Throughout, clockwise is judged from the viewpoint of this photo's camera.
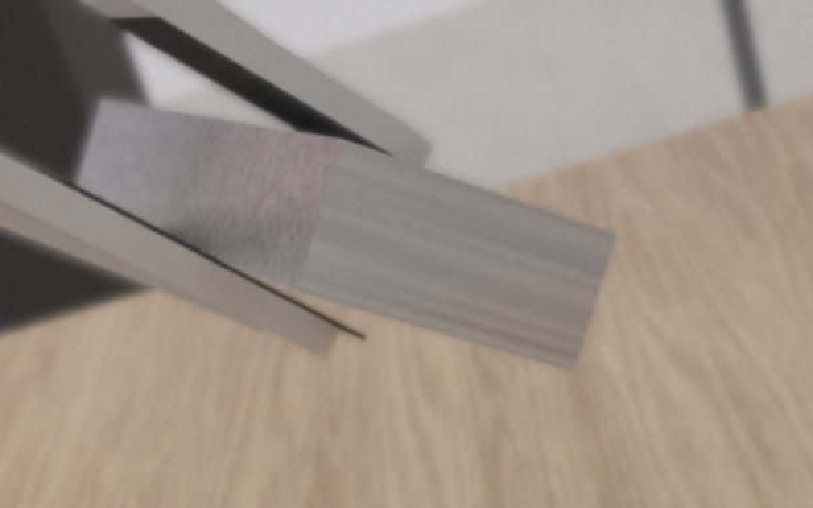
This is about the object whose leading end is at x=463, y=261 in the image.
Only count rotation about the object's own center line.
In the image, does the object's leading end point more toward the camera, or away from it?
Toward
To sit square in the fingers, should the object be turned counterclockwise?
No
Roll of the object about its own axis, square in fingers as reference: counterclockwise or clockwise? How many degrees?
10.7 degrees counterclockwise
